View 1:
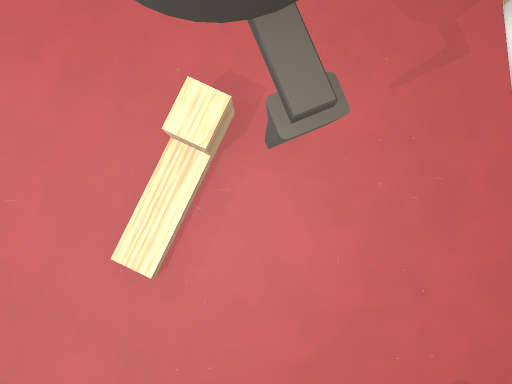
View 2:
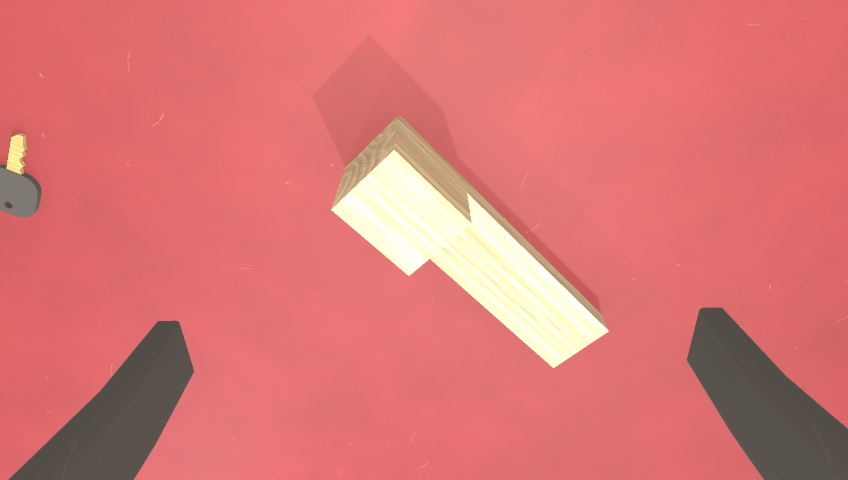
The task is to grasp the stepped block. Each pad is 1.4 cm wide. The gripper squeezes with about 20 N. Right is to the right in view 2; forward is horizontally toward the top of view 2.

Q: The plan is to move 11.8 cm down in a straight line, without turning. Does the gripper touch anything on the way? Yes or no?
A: No
